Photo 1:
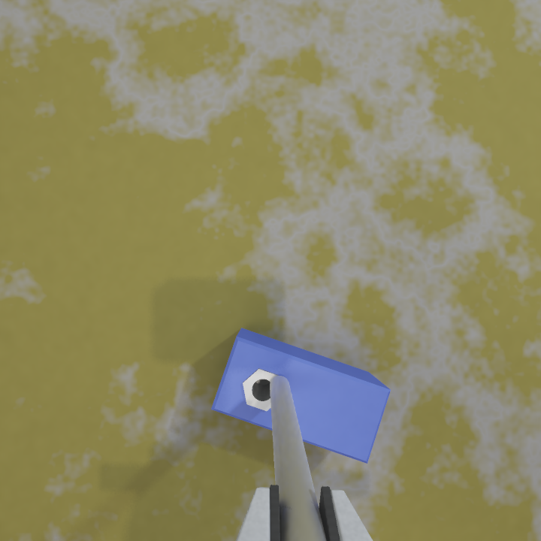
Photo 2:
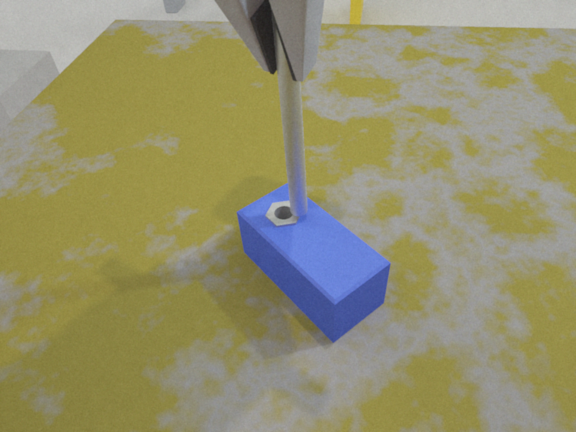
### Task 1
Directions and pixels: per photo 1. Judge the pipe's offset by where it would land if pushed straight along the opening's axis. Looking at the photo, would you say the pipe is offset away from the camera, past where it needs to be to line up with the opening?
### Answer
No
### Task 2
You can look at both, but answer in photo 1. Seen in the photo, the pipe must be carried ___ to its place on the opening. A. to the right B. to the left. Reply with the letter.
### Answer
B
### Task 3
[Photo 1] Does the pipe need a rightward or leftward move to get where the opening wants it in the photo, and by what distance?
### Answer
Leftward, 7.1 mm
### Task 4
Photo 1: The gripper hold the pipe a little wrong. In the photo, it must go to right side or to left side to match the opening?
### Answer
Left side
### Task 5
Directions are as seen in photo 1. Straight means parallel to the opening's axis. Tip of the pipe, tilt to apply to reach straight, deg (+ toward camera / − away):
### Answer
-2.3°
